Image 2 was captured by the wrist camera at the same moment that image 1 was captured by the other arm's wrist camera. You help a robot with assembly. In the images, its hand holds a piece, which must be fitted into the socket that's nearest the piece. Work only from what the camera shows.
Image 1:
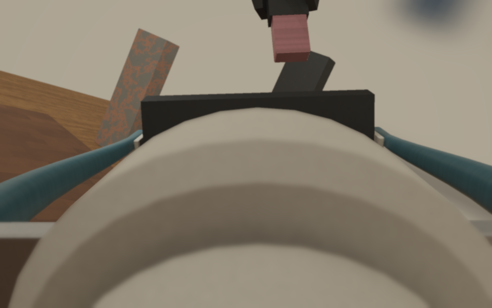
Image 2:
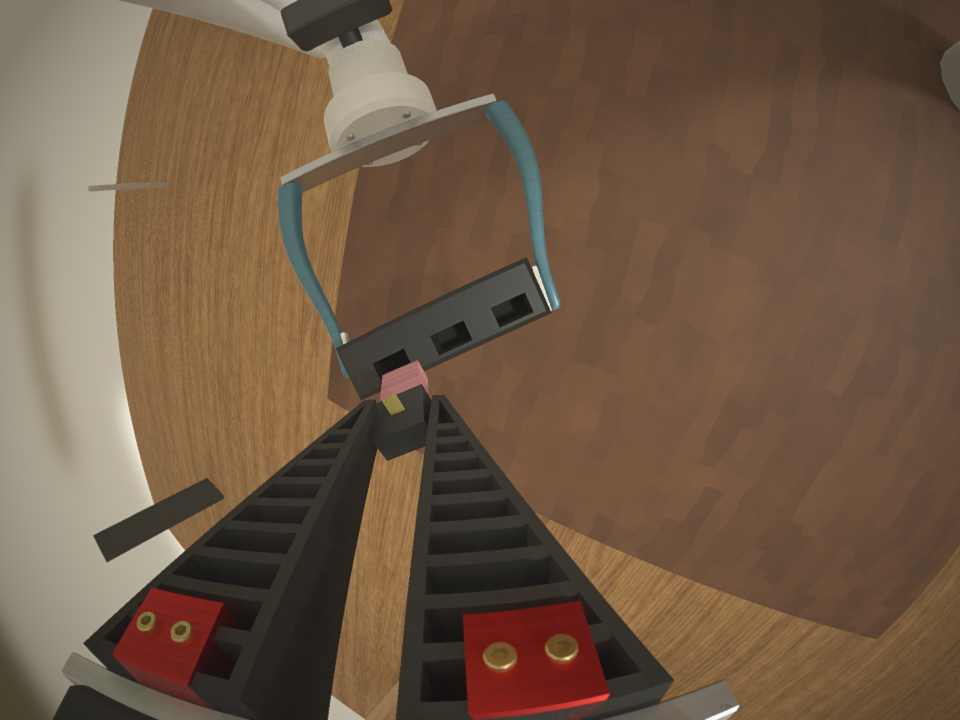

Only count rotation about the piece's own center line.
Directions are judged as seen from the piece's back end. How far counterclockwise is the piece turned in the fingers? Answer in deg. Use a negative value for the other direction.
+19.0
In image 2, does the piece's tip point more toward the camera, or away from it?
away
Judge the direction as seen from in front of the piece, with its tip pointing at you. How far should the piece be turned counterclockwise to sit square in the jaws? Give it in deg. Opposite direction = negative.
+19.0
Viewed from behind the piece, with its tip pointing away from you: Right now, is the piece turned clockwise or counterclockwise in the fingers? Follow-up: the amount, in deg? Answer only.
19.0° counterclockwise
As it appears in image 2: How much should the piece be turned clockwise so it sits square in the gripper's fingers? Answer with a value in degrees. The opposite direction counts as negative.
+19.0
